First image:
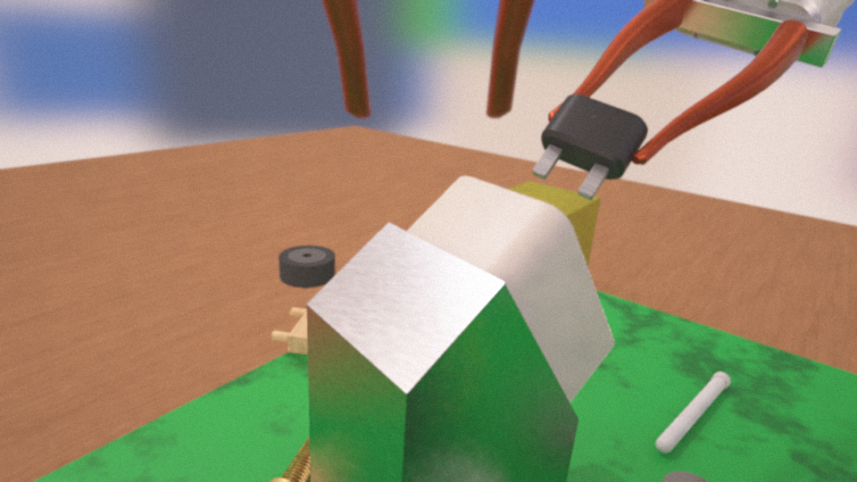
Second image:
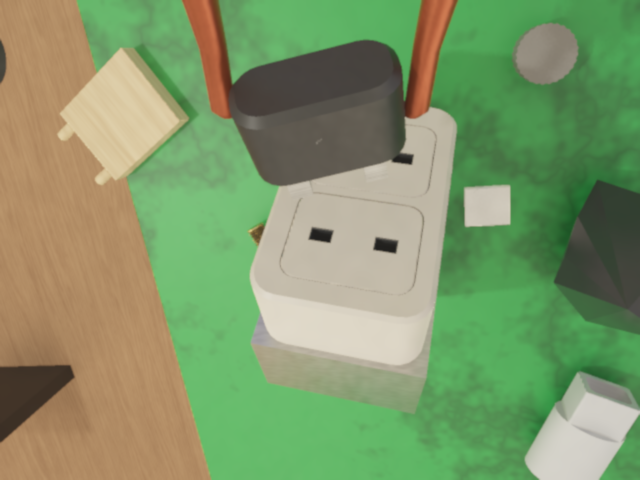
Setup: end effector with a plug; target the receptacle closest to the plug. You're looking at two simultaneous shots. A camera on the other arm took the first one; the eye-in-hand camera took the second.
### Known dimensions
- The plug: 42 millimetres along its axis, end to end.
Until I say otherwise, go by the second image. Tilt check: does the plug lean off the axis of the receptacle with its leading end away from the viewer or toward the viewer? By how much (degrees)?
away, 4 degrees
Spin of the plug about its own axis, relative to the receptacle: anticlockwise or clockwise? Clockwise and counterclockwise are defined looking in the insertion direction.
anticlockwise
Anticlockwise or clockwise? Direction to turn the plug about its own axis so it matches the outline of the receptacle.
clockwise
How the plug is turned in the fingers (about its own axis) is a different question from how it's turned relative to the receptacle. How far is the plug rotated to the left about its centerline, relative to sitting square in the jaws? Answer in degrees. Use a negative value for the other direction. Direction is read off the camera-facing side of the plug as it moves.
-9
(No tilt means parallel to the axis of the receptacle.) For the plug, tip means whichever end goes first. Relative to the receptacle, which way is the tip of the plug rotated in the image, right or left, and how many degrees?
Right, 7 degrees
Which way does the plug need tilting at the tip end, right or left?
Left
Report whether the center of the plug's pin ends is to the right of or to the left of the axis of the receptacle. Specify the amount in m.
left, 0.0039 m
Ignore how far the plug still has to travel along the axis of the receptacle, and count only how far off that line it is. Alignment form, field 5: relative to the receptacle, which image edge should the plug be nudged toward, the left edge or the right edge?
Right edge
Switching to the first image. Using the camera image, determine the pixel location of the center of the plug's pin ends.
(560, 185)
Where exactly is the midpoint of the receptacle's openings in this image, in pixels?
(527, 232)
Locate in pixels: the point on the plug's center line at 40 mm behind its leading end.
(604, 118)
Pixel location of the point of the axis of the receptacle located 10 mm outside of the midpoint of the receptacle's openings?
(542, 216)
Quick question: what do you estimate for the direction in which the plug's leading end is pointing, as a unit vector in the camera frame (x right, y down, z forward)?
[-0.56, 0.78, -0.27]
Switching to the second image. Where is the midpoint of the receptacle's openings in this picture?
(353, 239)
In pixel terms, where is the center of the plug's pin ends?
(339, 184)
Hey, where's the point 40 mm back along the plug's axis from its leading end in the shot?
(313, 83)
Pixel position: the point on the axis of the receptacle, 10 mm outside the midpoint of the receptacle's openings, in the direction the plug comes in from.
(352, 222)
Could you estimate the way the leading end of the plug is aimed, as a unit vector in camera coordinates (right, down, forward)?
[0.18, 0.48, 0.86]
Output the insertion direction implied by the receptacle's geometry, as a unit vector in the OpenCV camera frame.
[0.06, 0.55, 0.83]
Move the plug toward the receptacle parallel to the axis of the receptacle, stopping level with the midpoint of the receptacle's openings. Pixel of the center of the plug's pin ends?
(341, 237)
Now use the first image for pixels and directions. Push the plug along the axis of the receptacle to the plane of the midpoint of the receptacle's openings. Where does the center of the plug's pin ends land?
(520, 229)
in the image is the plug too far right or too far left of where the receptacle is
too far left
